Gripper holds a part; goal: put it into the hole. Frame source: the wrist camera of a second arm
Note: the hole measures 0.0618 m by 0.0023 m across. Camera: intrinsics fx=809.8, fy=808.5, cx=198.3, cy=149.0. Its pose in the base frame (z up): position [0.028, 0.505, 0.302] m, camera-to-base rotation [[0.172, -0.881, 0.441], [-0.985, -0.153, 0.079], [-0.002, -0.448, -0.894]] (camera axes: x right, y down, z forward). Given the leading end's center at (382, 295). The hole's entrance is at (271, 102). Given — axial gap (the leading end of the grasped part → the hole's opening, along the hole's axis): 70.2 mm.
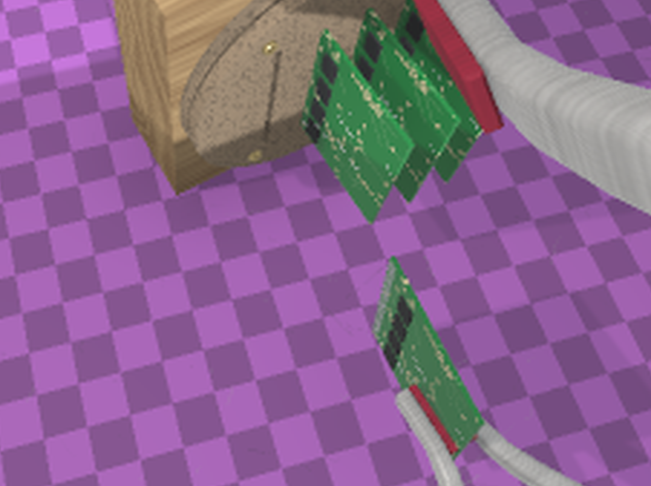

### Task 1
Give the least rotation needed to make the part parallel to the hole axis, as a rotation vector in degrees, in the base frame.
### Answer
[5, -6, 10]
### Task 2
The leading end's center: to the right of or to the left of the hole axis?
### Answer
Left
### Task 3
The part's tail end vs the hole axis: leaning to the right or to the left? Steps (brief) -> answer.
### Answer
Leading end at (382, 295)
50 mm back along its center line: (458, 445)
If it were straight, that would be at (477, 437)
The difference has a component of 19.1 px to the left
At about 3.38 px/mm, that's 19.1 / 3.38 = 5.7 mm
Its tail end leans asin(5.7 / 50) = 7° that way, so its leading end points to the right
=> Left
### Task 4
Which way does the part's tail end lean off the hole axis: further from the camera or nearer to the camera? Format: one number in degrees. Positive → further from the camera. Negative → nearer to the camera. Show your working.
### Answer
If it were straight, the part would be seen about 82° from end-on
It's seen about 72° from end-on
Its tail end leans 82 - 72 = 10° nearer to the camera, so its leading end points further from the camera
=> -10
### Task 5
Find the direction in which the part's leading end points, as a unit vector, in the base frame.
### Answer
[0.87, 0.49, -0.13]
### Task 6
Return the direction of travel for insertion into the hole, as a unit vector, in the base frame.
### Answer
[0.78, 0.63, 0.00]
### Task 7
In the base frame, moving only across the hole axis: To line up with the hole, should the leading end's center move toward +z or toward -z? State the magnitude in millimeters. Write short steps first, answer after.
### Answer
Move to the right ≈ 5.6 mm, along [0.59, -0.73, 0.33]
Move further from the camera ≈ -20.1 mm, along [0.21, -0.26, -0.94]
z: 5.6 × 0.33 + -20.1 × -0.94 = 20.7 mm
=> 20.7 mm +z
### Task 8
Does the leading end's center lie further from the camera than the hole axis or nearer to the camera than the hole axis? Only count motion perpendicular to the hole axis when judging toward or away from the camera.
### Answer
Further
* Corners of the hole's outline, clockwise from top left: (275, 53), (282, 50), (267, 142), (262, 145)
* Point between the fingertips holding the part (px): (419, 381)
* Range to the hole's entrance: 27.4 cm
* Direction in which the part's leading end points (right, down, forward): [-0.33, -0.78, 0.53]
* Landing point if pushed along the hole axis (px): (270, 129)
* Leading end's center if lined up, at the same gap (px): (391, 278)
